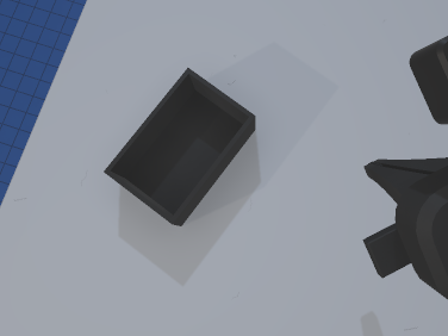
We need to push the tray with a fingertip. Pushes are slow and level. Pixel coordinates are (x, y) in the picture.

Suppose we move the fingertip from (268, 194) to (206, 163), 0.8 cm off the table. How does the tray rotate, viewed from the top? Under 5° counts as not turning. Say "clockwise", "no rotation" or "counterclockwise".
no rotation
